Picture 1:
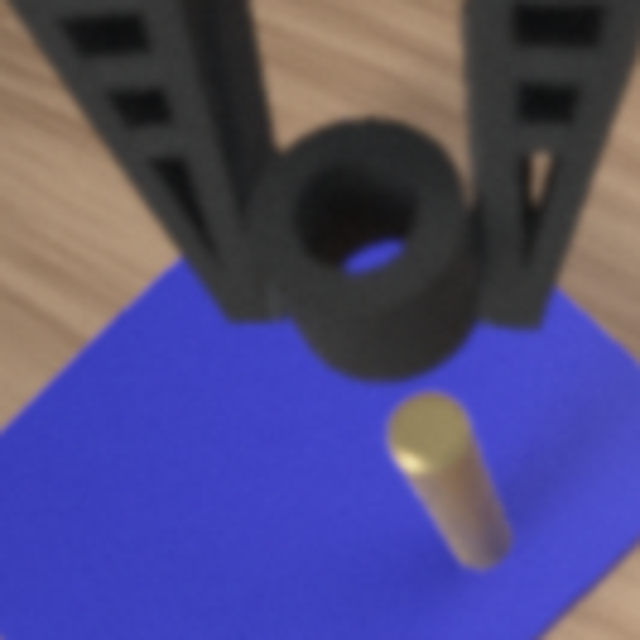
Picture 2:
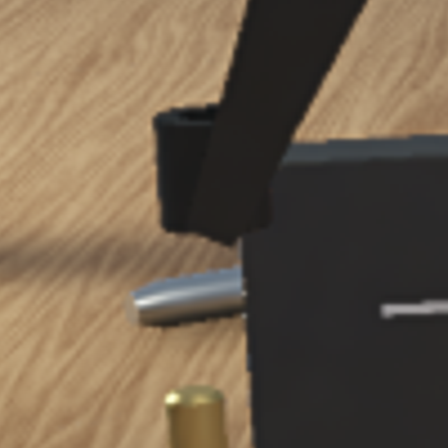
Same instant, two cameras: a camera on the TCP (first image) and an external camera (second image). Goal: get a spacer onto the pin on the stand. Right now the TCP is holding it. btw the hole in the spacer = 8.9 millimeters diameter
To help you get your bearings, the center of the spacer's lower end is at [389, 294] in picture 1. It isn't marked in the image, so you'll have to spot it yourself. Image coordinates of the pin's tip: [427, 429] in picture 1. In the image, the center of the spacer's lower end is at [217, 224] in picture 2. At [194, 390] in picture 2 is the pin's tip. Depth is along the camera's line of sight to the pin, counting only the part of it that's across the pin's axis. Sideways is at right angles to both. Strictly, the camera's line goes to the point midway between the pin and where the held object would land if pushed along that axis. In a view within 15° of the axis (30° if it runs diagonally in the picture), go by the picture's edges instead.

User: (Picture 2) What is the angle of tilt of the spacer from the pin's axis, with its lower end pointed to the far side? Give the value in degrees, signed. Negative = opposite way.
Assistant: 0

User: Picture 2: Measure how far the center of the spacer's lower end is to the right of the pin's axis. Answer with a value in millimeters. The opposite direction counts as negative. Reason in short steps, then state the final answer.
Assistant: Lower end at [217, 224], pin at [194, 390]
Gap along the axis ≈ 22.9 mm
Pushed straight on, it lands at [227, 389]
Its miss has a component of 32.4 px right
Scale that way ≈ 7.28 px/mm
Offset = 32.4 / 7.28 = 4.5 mm
Answer: +4.5
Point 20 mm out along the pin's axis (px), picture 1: [392, 359]
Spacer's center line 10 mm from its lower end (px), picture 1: [367, 242]
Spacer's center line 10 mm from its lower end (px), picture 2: [212, 151]
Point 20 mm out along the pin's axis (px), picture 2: [185, 247]
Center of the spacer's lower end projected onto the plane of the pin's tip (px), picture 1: [428, 385]
